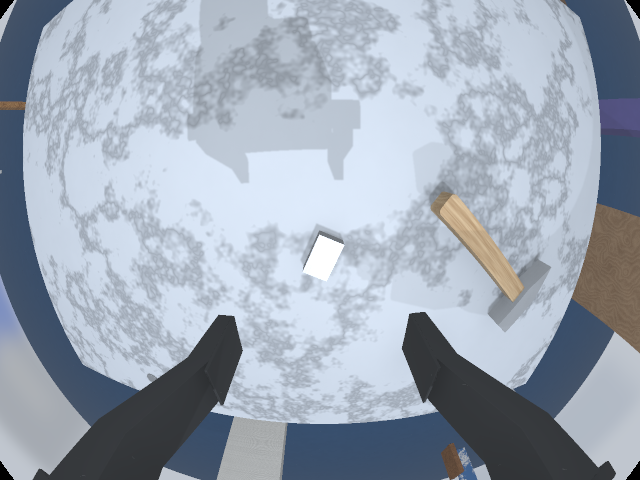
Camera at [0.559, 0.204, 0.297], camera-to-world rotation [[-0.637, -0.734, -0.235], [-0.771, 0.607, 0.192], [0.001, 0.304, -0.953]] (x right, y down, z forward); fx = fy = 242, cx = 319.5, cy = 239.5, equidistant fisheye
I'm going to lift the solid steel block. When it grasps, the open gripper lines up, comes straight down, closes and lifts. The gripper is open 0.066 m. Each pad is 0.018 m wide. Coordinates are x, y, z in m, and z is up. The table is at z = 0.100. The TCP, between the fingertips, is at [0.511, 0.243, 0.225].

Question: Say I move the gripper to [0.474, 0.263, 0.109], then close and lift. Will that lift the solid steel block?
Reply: No.
